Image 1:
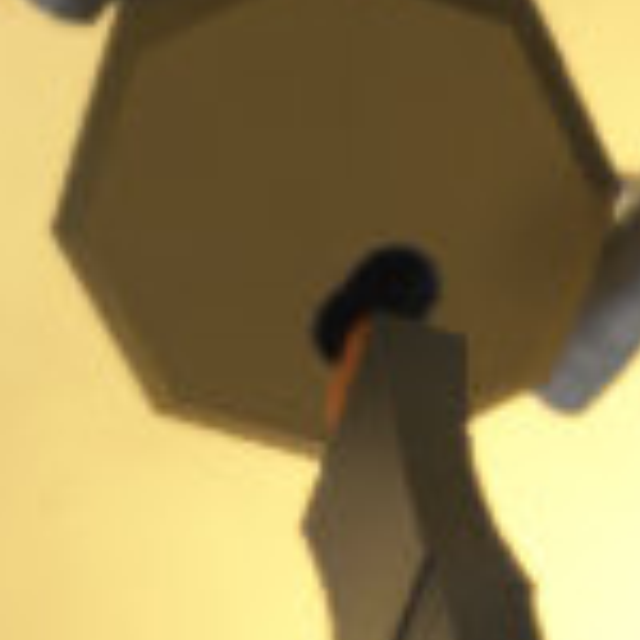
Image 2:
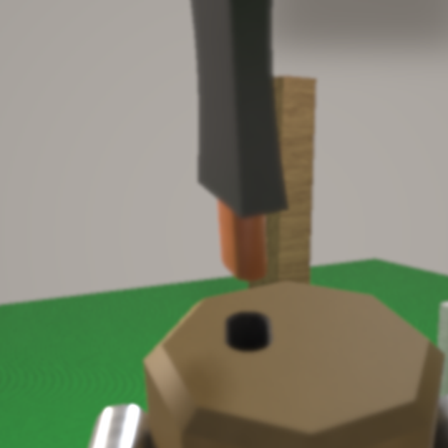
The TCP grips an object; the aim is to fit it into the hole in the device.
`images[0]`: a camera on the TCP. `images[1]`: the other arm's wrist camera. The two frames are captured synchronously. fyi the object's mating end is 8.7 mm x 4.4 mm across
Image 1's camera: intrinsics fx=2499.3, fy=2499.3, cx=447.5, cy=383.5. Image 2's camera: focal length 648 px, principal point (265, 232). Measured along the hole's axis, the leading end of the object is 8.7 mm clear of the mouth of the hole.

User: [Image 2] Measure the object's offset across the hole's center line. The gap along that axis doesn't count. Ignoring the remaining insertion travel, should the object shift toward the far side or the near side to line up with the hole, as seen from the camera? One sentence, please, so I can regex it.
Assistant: It should shift toward the near side.

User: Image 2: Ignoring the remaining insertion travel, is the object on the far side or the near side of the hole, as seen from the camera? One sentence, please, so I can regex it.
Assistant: It is on the far side.

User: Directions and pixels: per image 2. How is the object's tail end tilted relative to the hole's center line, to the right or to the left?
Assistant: Left

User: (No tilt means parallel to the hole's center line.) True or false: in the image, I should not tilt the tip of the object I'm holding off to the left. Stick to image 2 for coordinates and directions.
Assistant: False

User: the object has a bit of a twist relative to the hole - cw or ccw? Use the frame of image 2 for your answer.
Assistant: ccw

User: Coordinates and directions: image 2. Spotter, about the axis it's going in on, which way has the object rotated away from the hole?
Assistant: Counterclockwise

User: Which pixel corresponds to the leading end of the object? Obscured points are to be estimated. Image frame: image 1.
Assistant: (371, 372)

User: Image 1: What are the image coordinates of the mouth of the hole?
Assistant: (376, 308)

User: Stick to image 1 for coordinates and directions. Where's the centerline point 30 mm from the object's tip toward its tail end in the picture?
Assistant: (407, 572)

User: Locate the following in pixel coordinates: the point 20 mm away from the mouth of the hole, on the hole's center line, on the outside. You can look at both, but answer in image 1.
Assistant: (388, 411)

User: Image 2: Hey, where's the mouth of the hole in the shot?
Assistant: (248, 330)

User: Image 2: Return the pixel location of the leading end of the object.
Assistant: (244, 267)

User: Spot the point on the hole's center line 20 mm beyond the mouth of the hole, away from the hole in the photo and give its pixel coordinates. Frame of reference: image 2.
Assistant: (247, 191)

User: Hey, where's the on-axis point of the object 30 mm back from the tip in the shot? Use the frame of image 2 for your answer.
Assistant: (230, 33)

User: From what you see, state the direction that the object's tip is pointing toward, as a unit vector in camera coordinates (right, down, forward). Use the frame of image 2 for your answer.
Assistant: [0.04, 0.92, 0.39]

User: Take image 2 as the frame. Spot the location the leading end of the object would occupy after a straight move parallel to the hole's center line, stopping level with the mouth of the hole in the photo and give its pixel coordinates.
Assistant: (244, 324)

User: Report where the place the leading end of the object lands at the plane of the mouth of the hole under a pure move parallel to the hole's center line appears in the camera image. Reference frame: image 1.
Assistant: (366, 329)
